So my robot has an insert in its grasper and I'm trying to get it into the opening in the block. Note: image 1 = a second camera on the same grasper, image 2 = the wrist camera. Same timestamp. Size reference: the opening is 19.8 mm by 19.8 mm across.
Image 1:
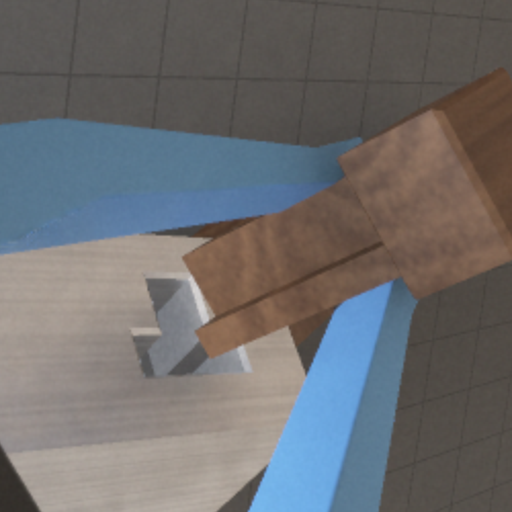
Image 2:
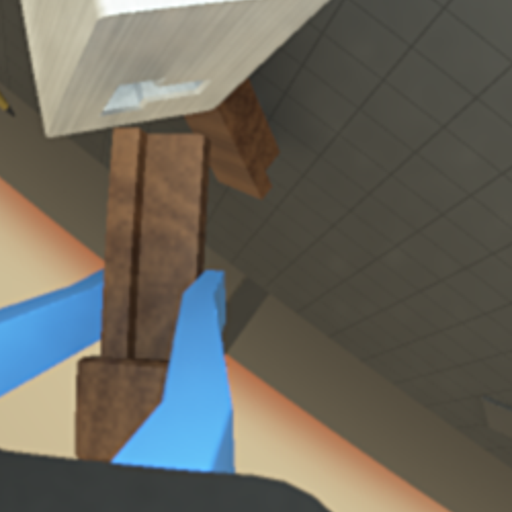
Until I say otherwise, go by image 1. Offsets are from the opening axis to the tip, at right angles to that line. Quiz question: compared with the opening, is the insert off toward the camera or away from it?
Away from it
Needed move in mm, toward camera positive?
0.9 mm
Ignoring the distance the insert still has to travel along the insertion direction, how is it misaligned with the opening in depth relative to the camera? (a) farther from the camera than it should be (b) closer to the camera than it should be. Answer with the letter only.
a
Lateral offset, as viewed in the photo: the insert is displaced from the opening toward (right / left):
Right
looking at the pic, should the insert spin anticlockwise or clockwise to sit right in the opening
clockwise
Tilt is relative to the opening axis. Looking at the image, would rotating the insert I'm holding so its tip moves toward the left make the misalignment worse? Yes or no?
Yes
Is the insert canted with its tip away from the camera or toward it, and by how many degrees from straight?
Tip away from the camera, 7°
